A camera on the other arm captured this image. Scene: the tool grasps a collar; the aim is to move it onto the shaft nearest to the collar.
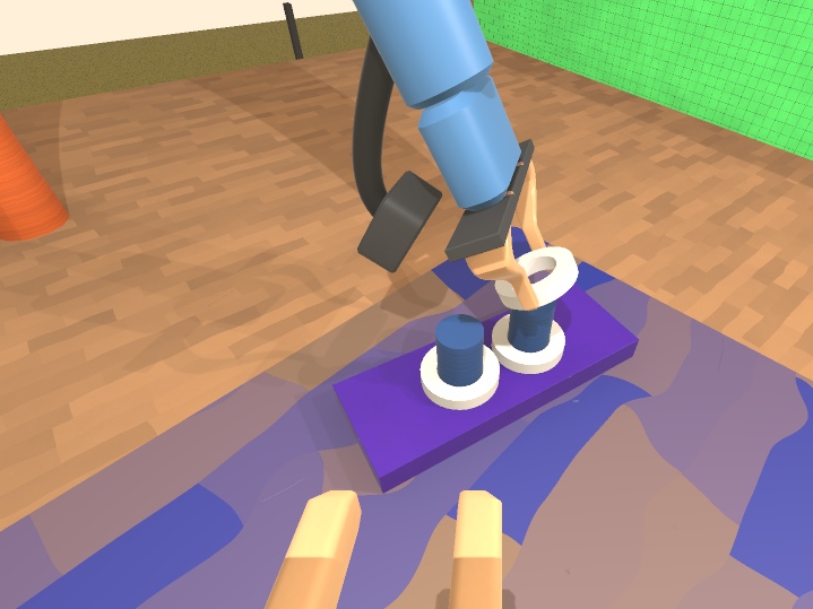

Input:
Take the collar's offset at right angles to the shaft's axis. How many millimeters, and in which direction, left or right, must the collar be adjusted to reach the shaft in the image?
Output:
2 mm, left

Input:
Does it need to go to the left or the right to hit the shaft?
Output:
left

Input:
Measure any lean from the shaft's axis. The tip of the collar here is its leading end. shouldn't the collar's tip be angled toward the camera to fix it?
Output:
no

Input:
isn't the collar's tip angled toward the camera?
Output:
yes
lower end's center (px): (538, 283)
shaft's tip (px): (533, 299)
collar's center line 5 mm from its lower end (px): (535, 276)
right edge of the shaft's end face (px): (556, 302)
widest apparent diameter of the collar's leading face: 82 px
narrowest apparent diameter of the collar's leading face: 41 px
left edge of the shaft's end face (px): (511, 296)
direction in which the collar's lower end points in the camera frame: [0.40, 0.75, 0.53]
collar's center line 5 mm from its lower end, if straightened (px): (539, 276)
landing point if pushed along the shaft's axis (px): (536, 300)
